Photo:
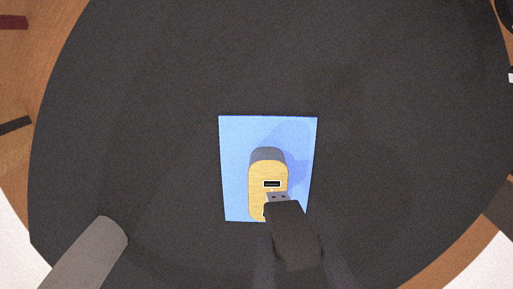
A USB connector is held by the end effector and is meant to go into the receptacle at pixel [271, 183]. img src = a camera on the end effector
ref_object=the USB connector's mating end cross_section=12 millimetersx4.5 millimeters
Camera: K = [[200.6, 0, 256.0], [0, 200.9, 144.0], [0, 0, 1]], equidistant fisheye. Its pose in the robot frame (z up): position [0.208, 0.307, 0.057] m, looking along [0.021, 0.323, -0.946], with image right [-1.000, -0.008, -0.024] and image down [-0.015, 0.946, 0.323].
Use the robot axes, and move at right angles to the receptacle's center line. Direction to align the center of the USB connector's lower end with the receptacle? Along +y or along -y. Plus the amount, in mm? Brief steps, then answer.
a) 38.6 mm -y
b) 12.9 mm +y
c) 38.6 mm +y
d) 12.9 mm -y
Move right ≈ -2.0 mm, along [-0.99, -0.13, 0.00]
Move farther from the camera ≈ 12.8 mm, along [-0.13, 0.99, 0.00]
y: -2.0 × -0.13 + 12.8 × 0.99 = 12.9 mm
So: b

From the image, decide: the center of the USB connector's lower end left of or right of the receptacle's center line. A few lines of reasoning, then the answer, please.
Tip at (276, 194), receptacle at (271, 183)
Gap along the axis ≈ 34.7 mm
Pushed straight in, it lands at (273, 168)
Its miss has a component of 2.8 px right
Scale that way ≈ 1.35 px/mm
Offset = 2.8 / 1.35 = 2.1 mm
So: Right

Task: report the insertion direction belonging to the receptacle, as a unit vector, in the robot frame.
[0.00, 0.00, -1.00]

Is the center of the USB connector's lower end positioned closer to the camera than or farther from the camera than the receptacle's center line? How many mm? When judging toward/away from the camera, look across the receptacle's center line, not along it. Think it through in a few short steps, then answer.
Tip at (276, 194), receptacle at (271, 183)
Gap along the axis ≈ 34.7 mm
Pushed straight in, it lands at (273, 168)
Its miss has a component of 15.2 px closer to the camera
Scale that way ≈ 1.19 px/mm
Offset = 15.2 / 1.19 = 12.8 mm
So: Closer, 12.8 mm

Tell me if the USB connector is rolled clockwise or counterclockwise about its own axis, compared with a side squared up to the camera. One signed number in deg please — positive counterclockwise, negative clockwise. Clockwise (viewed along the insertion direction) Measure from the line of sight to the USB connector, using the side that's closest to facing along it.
-21

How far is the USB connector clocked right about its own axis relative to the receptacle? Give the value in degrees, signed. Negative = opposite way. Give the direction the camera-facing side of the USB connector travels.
0

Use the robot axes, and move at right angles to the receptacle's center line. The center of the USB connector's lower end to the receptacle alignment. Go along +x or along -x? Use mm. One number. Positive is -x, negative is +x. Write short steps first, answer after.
Move right ≈ -2.0 mm, along [-0.99, -0.13, 0.00]
Move farther from the camera ≈ 12.8 mm, along [-0.13, 0.99, 0.00]
x: -2.0 × -0.99 + 12.8 × -0.13 = 0.3 mm
So: -0.3

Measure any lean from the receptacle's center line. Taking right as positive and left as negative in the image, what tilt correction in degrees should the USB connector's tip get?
8°

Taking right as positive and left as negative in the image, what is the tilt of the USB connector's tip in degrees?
-8°

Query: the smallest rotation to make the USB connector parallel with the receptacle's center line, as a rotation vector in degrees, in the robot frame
[-1, 8, 0]
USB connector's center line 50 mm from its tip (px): (302, 263)
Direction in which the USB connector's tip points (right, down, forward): [-0.12, -0.31, 0.94]
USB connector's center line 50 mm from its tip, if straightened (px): (283, 265)
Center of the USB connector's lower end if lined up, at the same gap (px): (274, 212)
